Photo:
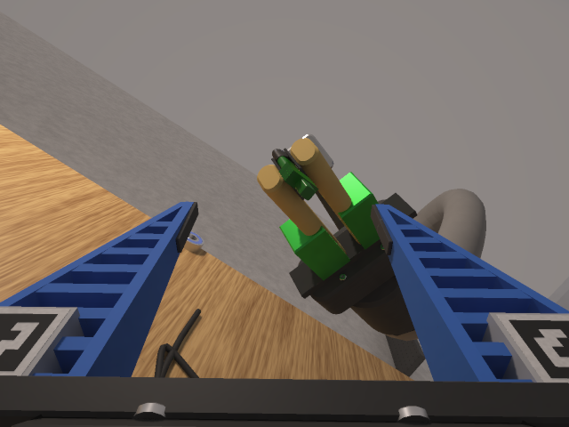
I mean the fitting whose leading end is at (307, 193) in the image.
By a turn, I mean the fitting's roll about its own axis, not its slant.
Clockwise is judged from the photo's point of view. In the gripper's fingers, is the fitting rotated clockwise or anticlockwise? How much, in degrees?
14° anticlockwise
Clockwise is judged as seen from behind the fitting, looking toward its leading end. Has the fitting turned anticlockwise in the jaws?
no
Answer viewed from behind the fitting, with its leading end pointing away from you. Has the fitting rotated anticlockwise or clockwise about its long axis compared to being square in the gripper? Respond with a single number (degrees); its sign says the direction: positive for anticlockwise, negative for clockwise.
-14
